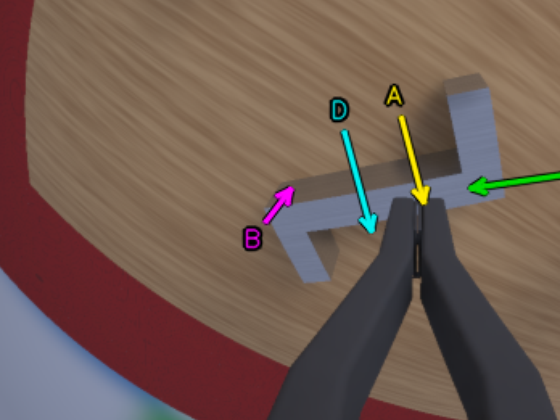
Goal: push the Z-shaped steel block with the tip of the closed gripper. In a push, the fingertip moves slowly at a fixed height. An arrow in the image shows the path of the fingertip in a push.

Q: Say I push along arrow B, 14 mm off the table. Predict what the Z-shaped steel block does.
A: It slides, and turns clockwise by about 10° (seen from above).
